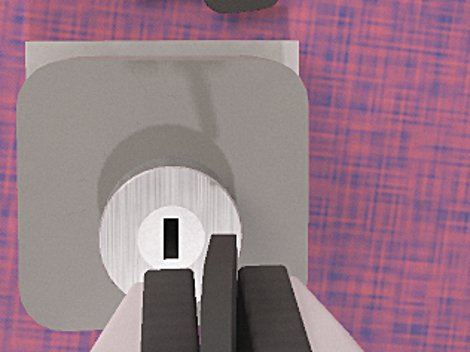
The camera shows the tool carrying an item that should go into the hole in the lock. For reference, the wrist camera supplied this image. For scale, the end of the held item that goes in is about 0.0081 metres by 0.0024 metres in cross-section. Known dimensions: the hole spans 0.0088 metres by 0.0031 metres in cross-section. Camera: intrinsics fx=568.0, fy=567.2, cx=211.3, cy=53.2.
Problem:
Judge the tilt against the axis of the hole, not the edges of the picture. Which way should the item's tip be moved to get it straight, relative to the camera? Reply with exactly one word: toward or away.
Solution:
toward
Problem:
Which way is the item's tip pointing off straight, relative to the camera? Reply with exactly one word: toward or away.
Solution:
away
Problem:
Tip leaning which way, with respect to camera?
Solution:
Away from the camera.
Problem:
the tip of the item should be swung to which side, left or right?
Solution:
left
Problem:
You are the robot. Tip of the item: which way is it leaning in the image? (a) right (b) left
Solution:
a
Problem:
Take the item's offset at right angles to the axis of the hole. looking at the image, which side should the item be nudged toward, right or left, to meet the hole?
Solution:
left
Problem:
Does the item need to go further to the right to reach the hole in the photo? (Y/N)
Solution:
N
